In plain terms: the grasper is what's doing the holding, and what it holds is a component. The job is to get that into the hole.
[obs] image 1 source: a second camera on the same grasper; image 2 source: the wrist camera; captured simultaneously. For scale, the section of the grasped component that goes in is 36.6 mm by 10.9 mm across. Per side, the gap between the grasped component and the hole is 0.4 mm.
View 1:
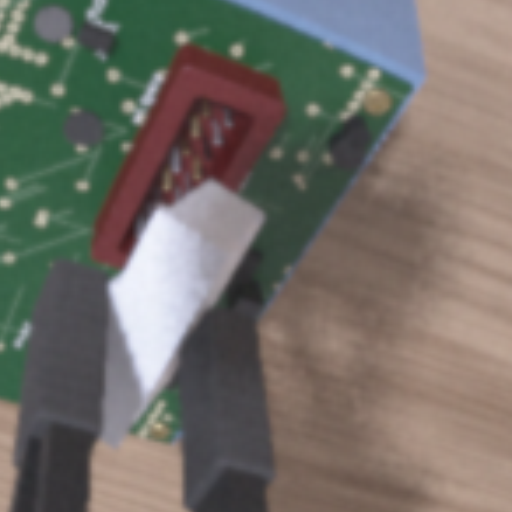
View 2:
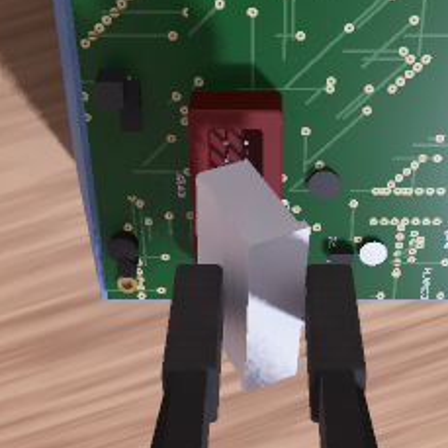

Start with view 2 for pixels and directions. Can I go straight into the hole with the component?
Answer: No. Swing the component's back end 28 deg to the left and 8 deg toward the viewer, pivoting on its leading end. Move the component 2.7 mm to the right and 4.6 mm away from the viewer. Then guide it straight in.

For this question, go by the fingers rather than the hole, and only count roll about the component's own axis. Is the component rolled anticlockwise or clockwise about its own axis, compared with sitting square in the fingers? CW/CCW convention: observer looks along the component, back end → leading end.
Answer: clockwise
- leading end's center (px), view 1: (186, 285)
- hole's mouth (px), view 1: (182, 187)
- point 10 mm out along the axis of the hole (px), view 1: (183, 219)
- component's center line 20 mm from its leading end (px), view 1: (142, 331)
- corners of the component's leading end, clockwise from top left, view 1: (208, 177), (267, 214), (167, 382), (116, 349)
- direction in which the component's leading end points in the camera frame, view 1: [0.33, -0.42, 0.84]
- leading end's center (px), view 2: (222, 240)
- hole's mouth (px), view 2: (236, 207)
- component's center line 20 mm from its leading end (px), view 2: (268, 305)
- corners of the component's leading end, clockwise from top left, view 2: (195, 172), (249, 158), (244, 298), (198, 313)
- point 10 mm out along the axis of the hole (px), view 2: (235, 231)
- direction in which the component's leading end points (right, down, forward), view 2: [-0.46, -0.64, 0.62]
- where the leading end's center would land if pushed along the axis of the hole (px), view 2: (225, 187)
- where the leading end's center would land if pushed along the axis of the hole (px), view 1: (183, 211)
